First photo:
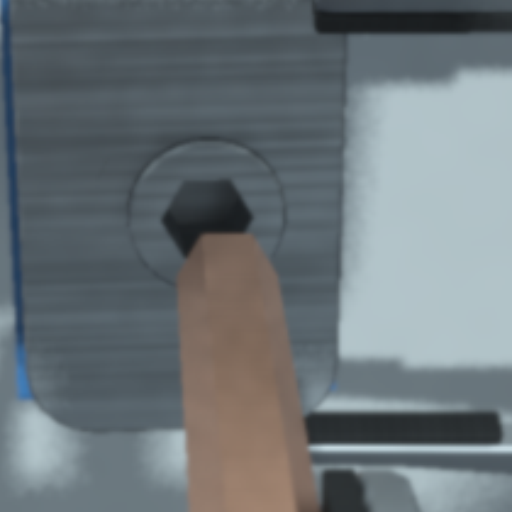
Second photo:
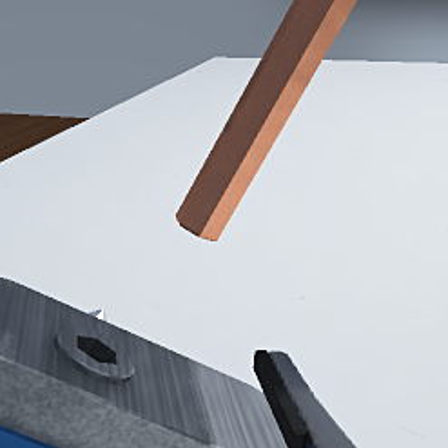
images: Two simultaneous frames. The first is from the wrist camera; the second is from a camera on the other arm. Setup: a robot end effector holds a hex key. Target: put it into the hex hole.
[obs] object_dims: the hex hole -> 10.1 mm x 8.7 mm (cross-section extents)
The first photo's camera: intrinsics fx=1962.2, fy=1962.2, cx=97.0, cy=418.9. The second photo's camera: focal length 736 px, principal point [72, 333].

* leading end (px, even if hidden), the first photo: [226, 273]
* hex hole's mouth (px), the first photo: [207, 219]
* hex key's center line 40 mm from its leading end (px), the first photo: [249, 467]
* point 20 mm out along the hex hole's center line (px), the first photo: [221, 287]
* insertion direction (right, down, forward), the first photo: [-0.02, -0.42, 0.91]
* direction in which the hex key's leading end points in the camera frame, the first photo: [0.02, -0.42, 0.91]
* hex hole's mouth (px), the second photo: [96, 349]
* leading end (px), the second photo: [194, 230]
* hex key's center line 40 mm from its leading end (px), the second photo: [315, 16]
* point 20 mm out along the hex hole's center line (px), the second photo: [144, 264]
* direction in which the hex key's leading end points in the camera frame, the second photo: [-0.43, 0.82, 0.37]
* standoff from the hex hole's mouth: 2.98 cm
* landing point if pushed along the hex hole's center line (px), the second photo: [120, 359]
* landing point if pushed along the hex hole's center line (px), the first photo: [204, 172]
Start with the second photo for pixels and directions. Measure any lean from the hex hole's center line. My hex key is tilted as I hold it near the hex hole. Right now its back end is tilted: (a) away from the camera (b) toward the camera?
a
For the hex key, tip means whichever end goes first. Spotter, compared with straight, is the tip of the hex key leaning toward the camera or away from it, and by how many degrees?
Toward the camera, 2°
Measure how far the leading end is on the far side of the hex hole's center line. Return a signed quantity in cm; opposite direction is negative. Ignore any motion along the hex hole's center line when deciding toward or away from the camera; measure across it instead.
+0.16
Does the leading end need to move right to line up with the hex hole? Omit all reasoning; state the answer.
no
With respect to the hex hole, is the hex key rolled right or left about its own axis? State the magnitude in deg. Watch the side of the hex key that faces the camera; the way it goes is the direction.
0 degrees
